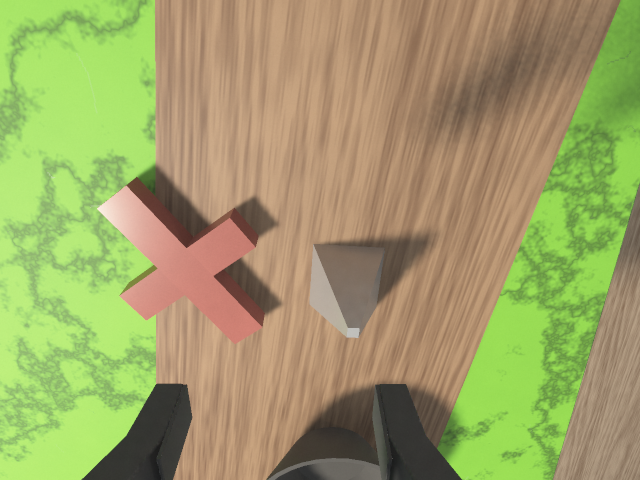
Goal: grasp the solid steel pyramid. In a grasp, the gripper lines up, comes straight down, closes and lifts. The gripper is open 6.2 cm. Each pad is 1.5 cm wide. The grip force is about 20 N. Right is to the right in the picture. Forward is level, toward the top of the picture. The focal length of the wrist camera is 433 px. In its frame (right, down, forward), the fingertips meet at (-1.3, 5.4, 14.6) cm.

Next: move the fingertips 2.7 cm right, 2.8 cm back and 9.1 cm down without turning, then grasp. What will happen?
It's held firmly, and lifts cleanly.

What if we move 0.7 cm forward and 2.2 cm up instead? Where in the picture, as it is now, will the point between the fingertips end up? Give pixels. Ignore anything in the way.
(276, 441)

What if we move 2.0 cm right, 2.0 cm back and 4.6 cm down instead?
(335, 354)

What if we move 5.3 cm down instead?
(290, 309)

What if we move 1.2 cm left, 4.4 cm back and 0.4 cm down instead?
(256, 476)
